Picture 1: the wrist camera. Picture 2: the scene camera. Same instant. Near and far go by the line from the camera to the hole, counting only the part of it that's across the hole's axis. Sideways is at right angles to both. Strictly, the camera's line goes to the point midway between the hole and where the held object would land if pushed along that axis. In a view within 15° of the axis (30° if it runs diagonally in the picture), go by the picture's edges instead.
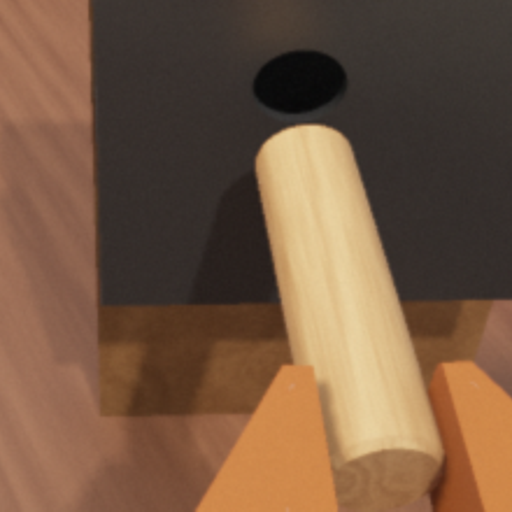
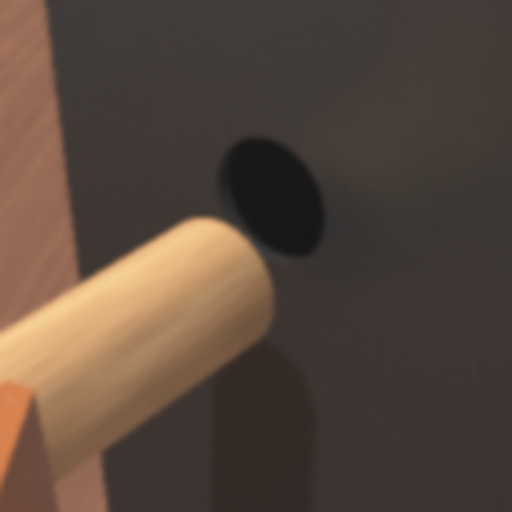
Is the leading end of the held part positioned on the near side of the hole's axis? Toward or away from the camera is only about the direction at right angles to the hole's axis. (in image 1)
No
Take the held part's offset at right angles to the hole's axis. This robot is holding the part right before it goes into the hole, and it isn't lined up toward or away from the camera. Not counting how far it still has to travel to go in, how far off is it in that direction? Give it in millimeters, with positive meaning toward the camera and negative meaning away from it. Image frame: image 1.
-5.3 mm
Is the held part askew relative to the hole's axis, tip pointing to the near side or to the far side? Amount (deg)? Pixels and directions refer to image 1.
Near side, 1 degree
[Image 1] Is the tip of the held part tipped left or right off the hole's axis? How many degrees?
Left, 2 degrees
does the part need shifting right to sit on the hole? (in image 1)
yes
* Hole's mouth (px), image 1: (299, 87)
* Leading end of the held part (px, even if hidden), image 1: (302, 156)
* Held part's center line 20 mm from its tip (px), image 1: (331, 272)
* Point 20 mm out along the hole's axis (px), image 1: (321, 189)
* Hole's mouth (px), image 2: (270, 200)
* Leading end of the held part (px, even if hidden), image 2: (222, 280)
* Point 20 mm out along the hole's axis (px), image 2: (145, 272)
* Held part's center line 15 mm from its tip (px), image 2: (130, 340)
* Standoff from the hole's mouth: 0.86 cm
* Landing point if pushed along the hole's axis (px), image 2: (273, 249)
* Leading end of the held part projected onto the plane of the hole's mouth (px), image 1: (294, 115)
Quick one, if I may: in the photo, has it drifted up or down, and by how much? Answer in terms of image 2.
Down, 4.5 mm
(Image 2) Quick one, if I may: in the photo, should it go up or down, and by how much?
Up, 4.5 mm
